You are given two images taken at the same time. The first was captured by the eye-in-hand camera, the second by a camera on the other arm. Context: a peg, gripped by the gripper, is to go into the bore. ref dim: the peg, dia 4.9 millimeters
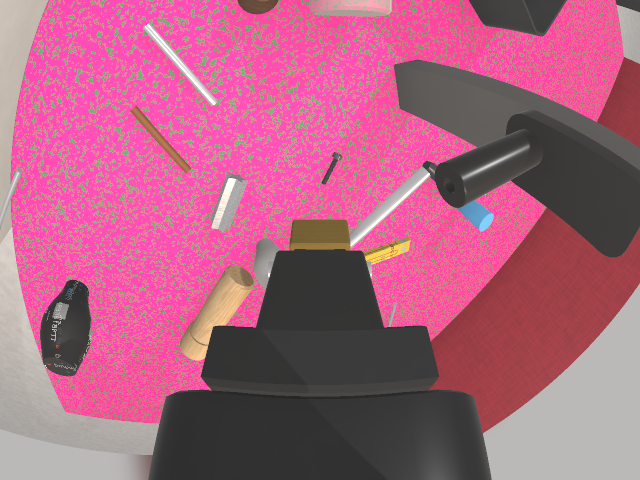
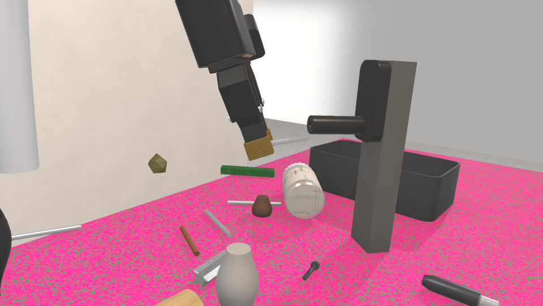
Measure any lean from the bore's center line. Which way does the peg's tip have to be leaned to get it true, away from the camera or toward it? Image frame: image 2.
Toward
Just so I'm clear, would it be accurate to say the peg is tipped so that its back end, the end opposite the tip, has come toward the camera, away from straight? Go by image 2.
Yes
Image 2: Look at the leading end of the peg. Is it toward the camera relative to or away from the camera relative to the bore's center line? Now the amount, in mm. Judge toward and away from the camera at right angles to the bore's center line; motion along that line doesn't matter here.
2.5 mm away
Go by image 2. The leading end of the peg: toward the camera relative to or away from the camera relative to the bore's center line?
away
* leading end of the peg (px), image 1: (425, 171)
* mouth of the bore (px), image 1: (449, 186)
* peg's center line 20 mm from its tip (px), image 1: (387, 206)
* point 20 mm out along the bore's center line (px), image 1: (403, 207)
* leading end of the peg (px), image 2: (307, 137)
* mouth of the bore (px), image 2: (310, 124)
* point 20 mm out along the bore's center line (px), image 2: (289, 124)
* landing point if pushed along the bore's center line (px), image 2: (308, 137)
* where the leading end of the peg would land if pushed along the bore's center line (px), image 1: (428, 170)
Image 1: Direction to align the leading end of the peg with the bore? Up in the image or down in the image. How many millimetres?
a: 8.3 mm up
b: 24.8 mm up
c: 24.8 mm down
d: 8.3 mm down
d
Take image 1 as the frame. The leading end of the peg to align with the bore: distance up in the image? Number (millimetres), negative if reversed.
-8.3
